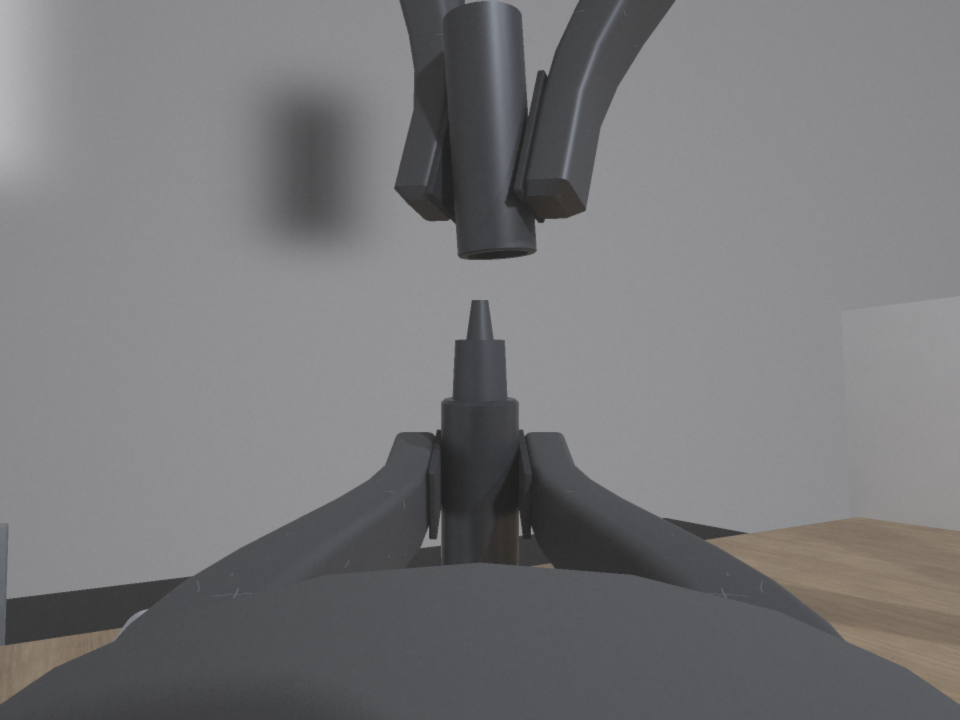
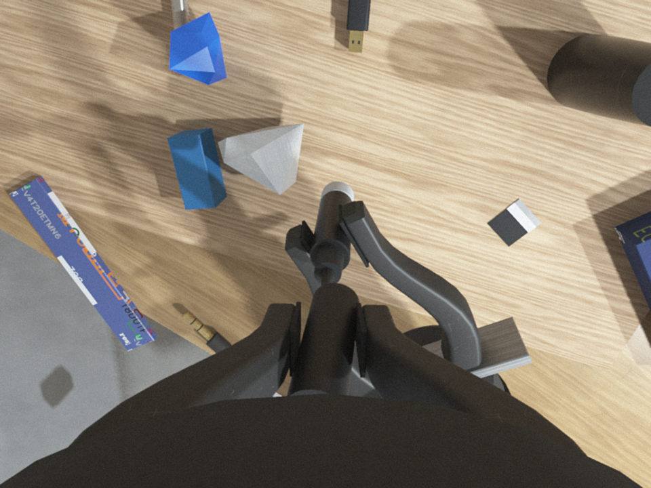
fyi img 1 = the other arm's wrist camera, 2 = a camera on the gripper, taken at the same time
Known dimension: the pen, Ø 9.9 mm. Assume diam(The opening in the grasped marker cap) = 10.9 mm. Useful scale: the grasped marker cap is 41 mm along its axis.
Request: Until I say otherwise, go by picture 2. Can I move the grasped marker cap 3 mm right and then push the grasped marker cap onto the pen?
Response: No. That move goes the wrong way. Tilt the grasped marker cap's tail end 3.5° right, pivoting on its leading end. Shift the grasped marker cap 3 mm left. Then push it straight on.
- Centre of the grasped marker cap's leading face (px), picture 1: (497, 255)
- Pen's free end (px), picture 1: (480, 300)
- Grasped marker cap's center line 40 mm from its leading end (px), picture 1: (482, 24)
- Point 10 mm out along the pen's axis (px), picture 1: (480, 243)
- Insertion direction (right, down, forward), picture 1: [0.00, 1.00, 0.03]
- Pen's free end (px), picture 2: (326, 286)
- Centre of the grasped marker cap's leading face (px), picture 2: (336, 301)
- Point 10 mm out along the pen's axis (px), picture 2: (323, 305)
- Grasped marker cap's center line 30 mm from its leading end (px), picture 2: (321, 376)
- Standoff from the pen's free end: 8 mm
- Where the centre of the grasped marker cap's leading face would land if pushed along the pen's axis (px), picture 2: (337, 286)
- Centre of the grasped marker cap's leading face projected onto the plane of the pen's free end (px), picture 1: (497, 299)
